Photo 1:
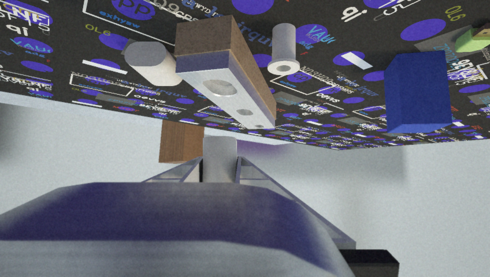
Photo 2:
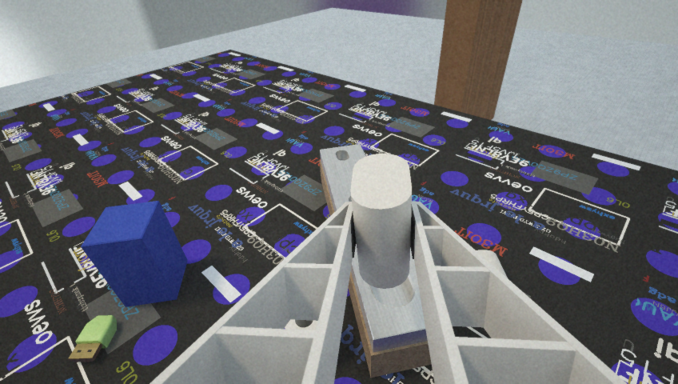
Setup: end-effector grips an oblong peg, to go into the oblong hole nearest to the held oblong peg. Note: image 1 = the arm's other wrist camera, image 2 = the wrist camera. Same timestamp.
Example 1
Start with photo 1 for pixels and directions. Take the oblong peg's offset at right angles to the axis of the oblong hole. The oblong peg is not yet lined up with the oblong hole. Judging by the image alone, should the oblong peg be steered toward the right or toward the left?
Toward the left
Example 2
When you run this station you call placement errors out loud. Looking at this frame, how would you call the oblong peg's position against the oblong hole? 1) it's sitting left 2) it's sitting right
2
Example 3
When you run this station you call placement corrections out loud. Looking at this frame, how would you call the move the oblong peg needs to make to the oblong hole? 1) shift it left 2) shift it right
1
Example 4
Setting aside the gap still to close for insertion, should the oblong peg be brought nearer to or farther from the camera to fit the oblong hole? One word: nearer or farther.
farther
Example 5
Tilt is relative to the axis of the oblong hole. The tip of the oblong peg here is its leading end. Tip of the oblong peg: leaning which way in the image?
Left
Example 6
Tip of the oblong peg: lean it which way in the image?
Right
